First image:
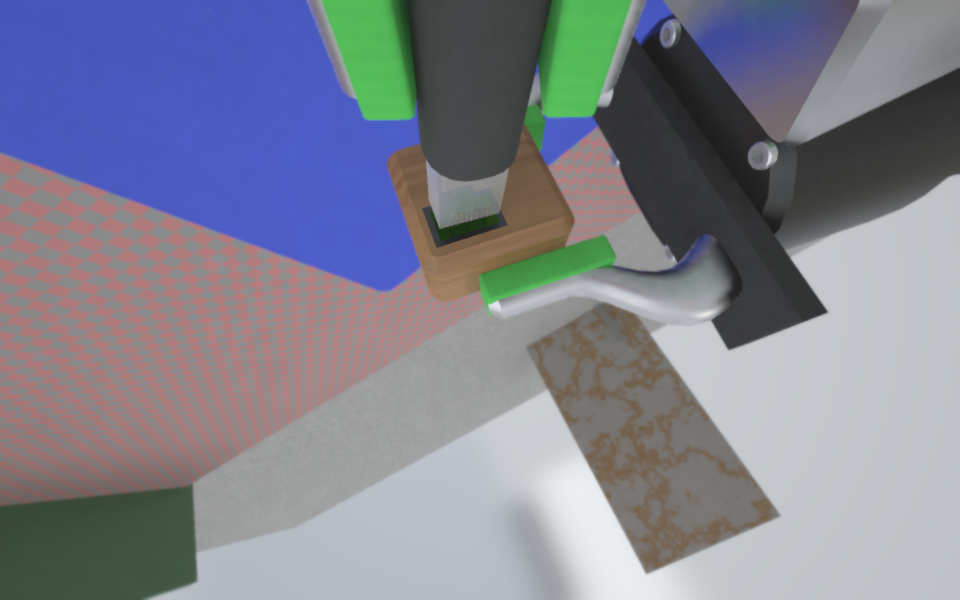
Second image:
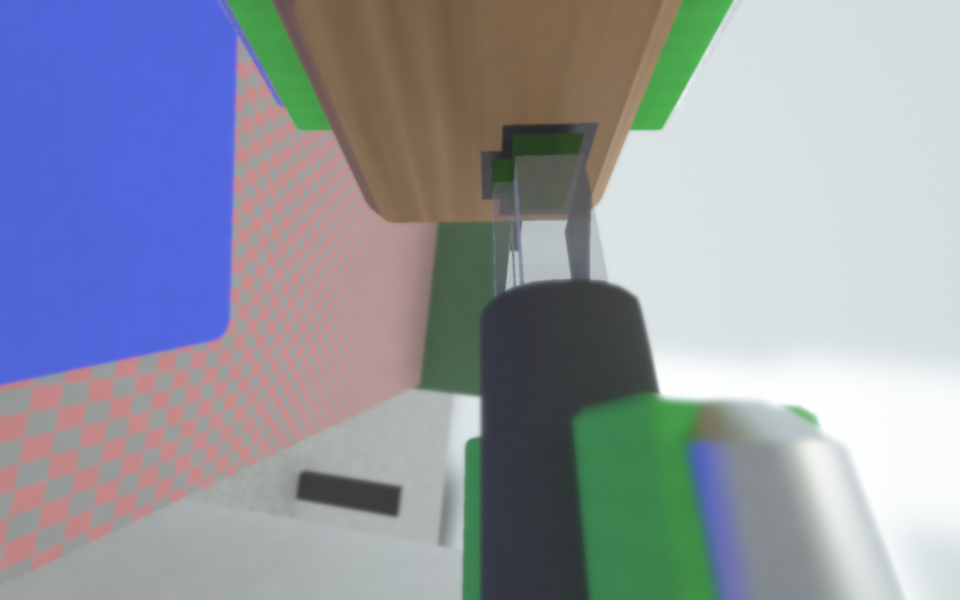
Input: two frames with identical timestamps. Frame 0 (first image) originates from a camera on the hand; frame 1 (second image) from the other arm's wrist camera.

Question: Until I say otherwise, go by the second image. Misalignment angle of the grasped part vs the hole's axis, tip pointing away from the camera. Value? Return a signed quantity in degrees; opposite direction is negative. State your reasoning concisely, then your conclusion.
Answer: If it were straight, the grasped part would be seen about 51° from end-on
It's seen about 46° from end-on
Its tail end leans 51 - 46 = 5° closer to the camera, so its tip points farther from the camera
Answer: 5
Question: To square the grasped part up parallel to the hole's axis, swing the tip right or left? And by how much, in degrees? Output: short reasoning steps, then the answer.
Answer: Tip at [542, 196]
30 mm back along its center line: [576, 503]
If it were straight, that would be at [568, 502]
The difference has a component of 7.6 px right
At about 13.63 px/mm, that's 7.6 / 13.63 = 0.6 mm
Its tail end leans asin(0.6 / 30) = 1° that way, so its tip points left
Answer: right, 1°
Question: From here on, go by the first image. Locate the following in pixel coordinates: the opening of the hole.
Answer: [464, 216]
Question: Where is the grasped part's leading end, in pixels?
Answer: [464, 207]
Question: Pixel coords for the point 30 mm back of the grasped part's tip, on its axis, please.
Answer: [475, 46]
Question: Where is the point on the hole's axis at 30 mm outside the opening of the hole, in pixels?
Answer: [453, 75]
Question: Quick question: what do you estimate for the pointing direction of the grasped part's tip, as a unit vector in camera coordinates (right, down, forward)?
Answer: [-0.08, 0.39, 0.92]
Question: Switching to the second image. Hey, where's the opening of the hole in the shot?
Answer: [541, 176]
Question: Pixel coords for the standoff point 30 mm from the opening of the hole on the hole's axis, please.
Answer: [565, 461]
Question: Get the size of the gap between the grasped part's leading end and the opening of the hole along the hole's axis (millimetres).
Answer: 3.0 mm
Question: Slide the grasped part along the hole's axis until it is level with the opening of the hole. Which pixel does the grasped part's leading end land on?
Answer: [540, 175]
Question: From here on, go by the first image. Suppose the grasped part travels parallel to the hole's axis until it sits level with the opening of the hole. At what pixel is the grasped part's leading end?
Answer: [464, 216]
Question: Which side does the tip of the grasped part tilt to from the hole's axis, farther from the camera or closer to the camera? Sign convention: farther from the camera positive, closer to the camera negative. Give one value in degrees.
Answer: -1
